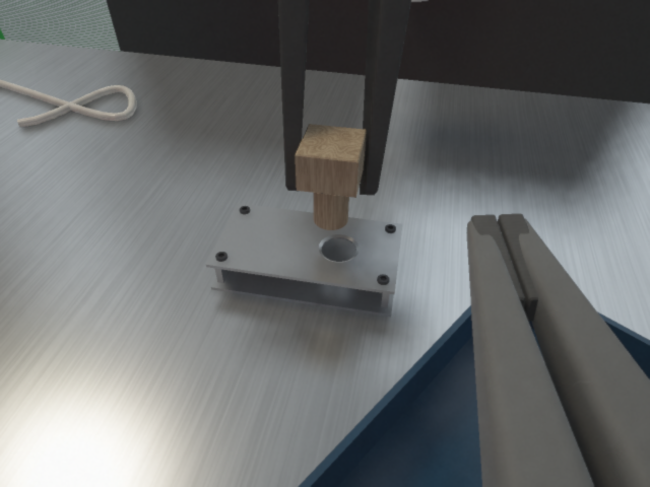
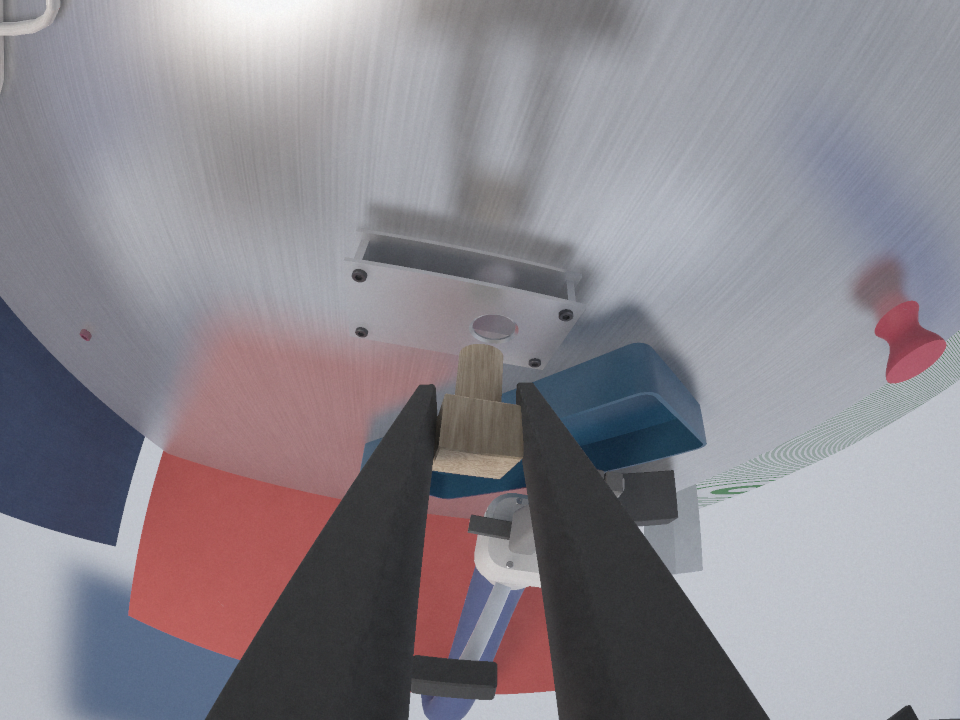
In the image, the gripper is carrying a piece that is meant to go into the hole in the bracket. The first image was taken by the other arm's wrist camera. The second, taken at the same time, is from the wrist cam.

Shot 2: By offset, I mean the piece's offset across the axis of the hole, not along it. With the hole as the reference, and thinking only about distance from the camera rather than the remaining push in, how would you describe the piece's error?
Closer to the camera than the target
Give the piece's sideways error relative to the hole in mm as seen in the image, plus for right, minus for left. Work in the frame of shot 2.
-3.8 mm
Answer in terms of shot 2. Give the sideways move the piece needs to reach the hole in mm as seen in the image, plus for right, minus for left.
+3.8 mm
